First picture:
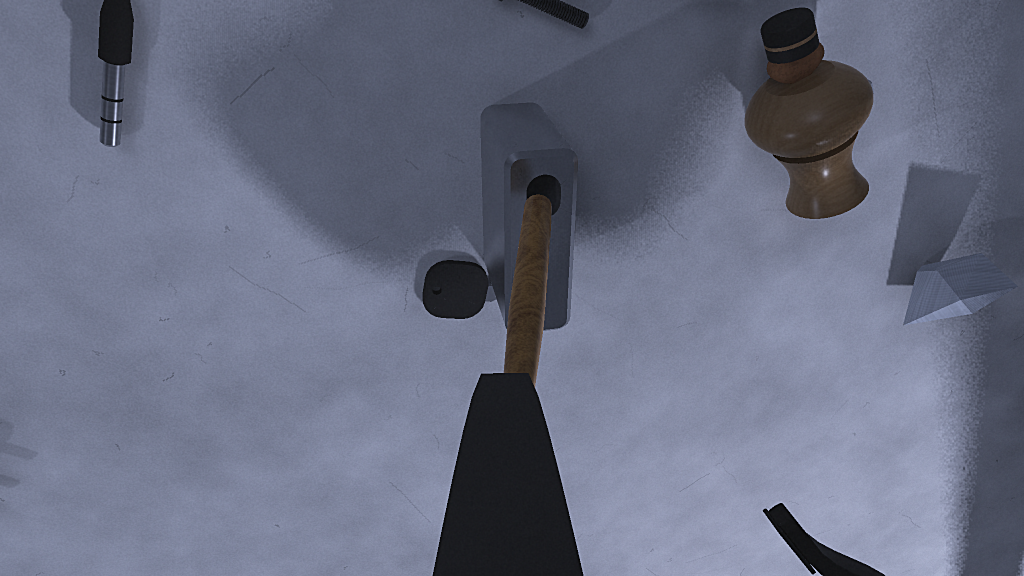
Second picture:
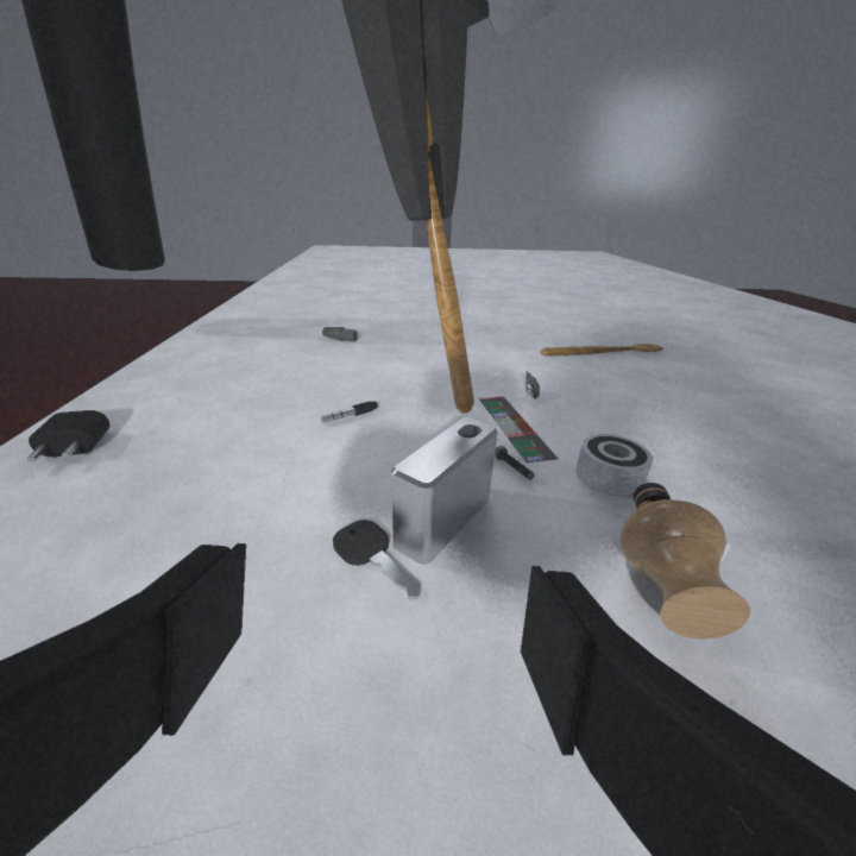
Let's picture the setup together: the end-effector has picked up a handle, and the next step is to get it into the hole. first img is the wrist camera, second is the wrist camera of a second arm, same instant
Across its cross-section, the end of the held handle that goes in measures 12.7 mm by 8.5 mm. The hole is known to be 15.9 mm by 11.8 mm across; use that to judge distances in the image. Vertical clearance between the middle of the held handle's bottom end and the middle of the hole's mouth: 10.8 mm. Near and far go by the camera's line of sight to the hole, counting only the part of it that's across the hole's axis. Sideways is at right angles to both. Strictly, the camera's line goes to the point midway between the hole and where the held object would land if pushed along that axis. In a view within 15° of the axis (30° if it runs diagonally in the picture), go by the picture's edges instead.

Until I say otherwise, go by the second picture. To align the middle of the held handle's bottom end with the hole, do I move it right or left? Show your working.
Leading end at (466, 411), hole at (469, 431)
Gap along the axis ≈ 10.8 mm
Pushed straight in, it lands at (464, 427)
Its miss has a component of 5.3 px left
Scale that way ≈ 1.77 px/mm
Offset = 5.3 / 1.77 = 3.0 mm
So: Right
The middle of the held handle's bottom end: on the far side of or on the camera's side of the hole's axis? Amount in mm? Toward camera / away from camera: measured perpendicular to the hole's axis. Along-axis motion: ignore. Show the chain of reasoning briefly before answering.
The second picture: leading end at (466, 411), hole at (469, 431)
The first picture: leading end at (538, 207), hole at (543, 197)
Let g be the gap along the axis, d the offset away from the second picture's camera, and s the offset to the right in the second picture
s ≈ -3.0 mm
In the second picture it looks 11.0 mm out along the axis: 0.87 g + 0.5 d = 11.0
In the first picture it looks 2.2 mm out along the axis: 0.47 g - 0.88 d - 0.02 s = 2.2
Solving: g = 10.7 mm, d = 3.3 mm
So: 3.3 mm to the far side
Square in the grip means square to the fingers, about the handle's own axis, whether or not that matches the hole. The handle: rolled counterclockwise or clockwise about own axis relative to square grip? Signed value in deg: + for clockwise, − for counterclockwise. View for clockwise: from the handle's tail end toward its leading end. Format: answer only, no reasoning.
0
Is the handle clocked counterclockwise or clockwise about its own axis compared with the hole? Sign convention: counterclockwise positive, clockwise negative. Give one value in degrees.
0
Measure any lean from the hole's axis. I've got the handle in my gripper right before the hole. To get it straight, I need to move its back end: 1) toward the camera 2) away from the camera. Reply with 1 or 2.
1
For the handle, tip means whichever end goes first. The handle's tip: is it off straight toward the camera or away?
Toward, by 8°.
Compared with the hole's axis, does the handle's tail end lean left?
Yes
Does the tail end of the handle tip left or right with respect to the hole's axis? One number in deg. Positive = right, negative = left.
-14
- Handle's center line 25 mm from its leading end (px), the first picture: (534, 244)
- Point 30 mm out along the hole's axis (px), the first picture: (566, 238)
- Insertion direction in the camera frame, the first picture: [-0.19, -0.52, 0.84]
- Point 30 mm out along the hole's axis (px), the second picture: (474, 381)
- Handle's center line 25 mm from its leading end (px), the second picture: (458, 367)
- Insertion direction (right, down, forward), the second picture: [-0.03, 0.87, 0.50]
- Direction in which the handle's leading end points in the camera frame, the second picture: [0.19, 0.92, 0.35]
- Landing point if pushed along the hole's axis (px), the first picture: (531, 193)
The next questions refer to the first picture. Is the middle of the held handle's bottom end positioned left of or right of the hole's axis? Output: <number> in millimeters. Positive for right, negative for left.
-3.1
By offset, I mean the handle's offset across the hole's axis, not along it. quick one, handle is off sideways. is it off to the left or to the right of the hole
to the left
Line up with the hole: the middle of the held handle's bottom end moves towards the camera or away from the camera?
Away
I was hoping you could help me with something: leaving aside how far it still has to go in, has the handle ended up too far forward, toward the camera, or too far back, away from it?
forward
